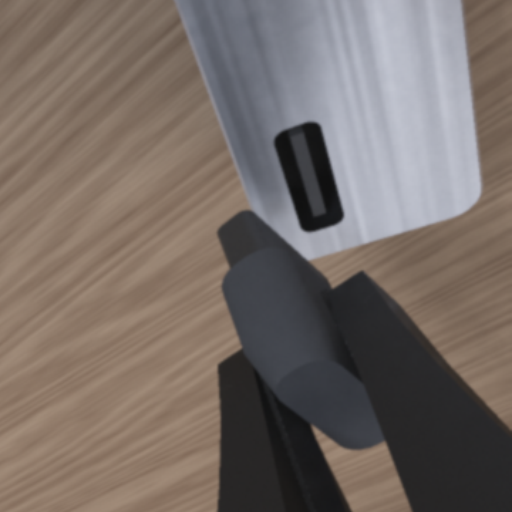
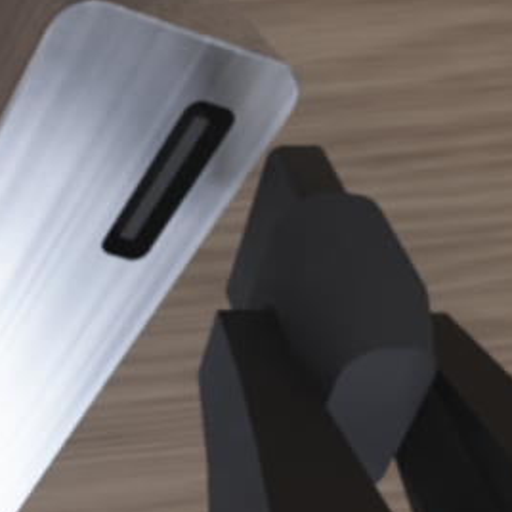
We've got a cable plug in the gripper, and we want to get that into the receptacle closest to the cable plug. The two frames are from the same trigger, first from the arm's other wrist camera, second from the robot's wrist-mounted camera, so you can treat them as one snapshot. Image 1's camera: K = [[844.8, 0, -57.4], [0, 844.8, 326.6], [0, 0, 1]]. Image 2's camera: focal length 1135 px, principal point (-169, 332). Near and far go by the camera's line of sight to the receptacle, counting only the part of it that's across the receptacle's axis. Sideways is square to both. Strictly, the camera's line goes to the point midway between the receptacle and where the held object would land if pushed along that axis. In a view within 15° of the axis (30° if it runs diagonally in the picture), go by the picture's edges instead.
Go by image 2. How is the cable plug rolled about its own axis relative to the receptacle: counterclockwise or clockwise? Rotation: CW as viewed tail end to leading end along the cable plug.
counterclockwise
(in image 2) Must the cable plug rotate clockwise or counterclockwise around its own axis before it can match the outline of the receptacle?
clockwise
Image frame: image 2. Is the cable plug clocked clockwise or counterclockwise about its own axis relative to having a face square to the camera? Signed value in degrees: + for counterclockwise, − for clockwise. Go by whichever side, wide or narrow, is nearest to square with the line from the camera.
-32
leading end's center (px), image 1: (273, 256)
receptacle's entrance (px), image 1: (310, 180)
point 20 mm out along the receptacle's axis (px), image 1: (348, 289)
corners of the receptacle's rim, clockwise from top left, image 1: (270, 134), (318, 117), (346, 221), (302, 235)
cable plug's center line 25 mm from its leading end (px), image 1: (335, 395)
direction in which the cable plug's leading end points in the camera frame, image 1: [0.02, -0.67, 0.74]
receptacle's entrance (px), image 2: (165, 184)
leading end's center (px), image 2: (271, 225)
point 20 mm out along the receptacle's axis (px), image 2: (238, 305)
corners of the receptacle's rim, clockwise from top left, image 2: (192, 96), (241, 112), (141, 263), (95, 251)
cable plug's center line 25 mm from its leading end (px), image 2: (355, 412)
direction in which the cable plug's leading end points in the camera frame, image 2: [0.02, -0.67, 0.74]
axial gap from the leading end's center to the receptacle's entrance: 8.6 mm
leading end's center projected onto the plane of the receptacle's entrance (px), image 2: (238, 178)
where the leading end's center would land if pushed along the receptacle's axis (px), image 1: (260, 213)
